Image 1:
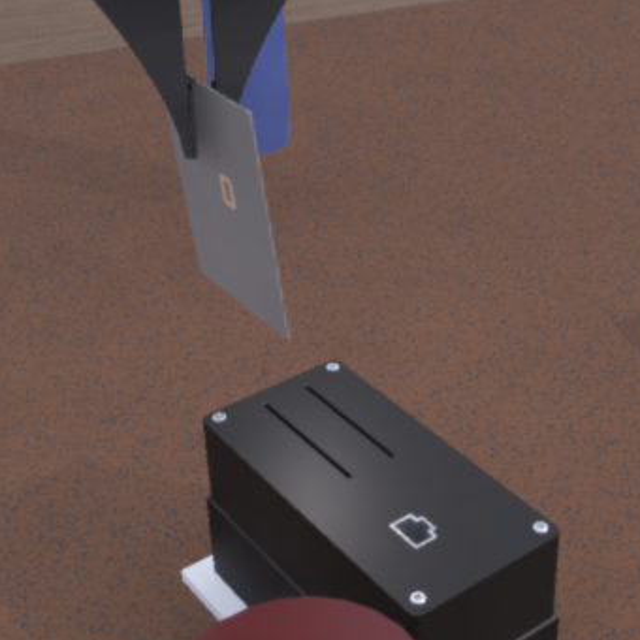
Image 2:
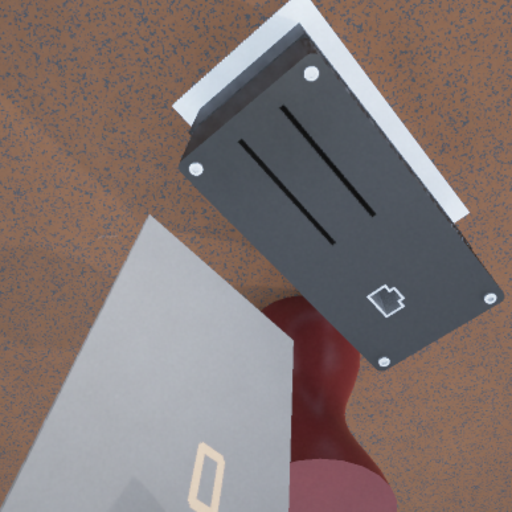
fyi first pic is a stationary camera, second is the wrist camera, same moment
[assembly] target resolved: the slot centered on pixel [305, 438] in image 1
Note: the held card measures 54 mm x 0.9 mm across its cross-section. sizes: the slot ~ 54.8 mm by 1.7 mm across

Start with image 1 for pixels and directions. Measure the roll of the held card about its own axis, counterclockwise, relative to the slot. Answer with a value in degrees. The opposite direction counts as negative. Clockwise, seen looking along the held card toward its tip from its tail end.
1

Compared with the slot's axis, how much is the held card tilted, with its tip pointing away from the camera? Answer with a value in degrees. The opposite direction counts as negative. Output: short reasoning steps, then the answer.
If it were straight, the held card would be seen about 58° from end-on
It's seen about 53° from end-on
Its tail end leans 58 - 53 = 5° towards the camera, so its tip points away from the camera
Answer: 5

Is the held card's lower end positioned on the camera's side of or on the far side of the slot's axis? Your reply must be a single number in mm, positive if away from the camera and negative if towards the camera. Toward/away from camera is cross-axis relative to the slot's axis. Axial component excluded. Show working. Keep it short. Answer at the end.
Image 1: tip at (243, 304), slot at (305, 438)
Image 2: tip at (225, 282), slot at (289, 195)
Let g be the gap along the axis, d the offset away from image 1's camera, and s the offset to the right in image 1
s ≈ -18.6 mm
In image 1 it looks 47.0 mm out along the axis: 0.79 g + 0.62 d + 0.02 s = 47.0
In image 2 it looks 21.0 mm out along the axis: 0.43 g - 0.9 d - 0.04 s = 21.0
Solving: g = 56.5 mm, d = 4.5 mm
Answer: 4.5

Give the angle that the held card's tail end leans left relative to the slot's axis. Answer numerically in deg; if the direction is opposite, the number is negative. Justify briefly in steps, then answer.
Tip at (243, 304)
50 mm back along its center line: (220, 182)
If it were straight, that would be at (233, 174)
The difference has a component of 13.4 px left
At about 3.12 px/mm, that's 13.4 / 3.12 = 4.3 mm
Its tail end leans asin(4.3 / 50) = 5° that way, so its tip points right
Answer: 5

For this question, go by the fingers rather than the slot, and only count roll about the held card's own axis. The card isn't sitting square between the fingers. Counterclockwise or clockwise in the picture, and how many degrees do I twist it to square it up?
Clockwise, 29°

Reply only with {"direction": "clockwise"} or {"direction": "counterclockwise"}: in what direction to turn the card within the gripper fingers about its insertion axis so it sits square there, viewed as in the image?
{"direction": "clockwise"}
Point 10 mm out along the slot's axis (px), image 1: (304, 416)
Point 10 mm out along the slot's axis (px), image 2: (290, 207)
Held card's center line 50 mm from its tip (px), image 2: (185, 474)
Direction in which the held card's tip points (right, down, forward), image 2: [0.07, -0.51, 0.86]
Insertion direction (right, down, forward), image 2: [0.00, -0.42, 0.91]
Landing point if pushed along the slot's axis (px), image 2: (237, 192)
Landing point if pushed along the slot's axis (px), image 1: (254, 435)

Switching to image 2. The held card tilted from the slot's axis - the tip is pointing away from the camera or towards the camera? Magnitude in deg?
Towards, 6°

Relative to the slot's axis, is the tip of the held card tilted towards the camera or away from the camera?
Towards

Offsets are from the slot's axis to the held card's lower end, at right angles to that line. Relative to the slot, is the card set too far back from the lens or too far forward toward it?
Too far forward toward the lens, 1.1 mm.

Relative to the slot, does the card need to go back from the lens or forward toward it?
Back from the lens, 1.1 mm.
